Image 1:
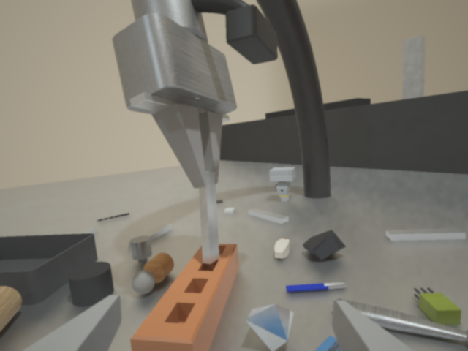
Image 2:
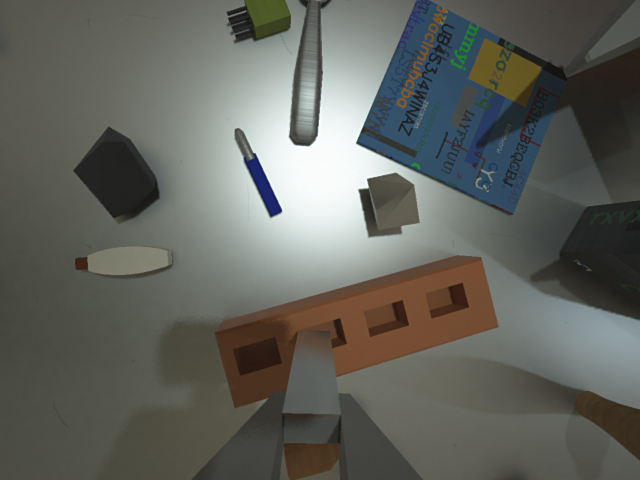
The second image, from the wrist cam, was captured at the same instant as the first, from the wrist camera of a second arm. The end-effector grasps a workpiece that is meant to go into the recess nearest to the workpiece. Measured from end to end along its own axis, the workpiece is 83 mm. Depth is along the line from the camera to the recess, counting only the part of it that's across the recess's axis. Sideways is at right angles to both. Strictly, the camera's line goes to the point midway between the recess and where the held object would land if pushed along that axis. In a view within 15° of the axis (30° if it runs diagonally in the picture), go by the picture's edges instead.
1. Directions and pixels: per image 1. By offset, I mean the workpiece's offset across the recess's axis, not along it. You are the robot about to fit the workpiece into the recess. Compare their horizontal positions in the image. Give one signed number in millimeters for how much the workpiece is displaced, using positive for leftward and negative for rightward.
-2.7 mm

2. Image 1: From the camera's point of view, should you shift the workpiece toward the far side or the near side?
The near side

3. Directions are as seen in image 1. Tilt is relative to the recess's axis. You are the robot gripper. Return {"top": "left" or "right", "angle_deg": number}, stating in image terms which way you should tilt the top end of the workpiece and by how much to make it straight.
{"top": "left", "angle_deg": 2.2}

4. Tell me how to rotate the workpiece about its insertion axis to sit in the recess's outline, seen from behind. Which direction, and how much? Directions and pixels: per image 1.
Counterclockwise, 16.3 degrees

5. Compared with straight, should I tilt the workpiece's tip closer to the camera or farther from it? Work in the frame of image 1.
Farther from the camera.
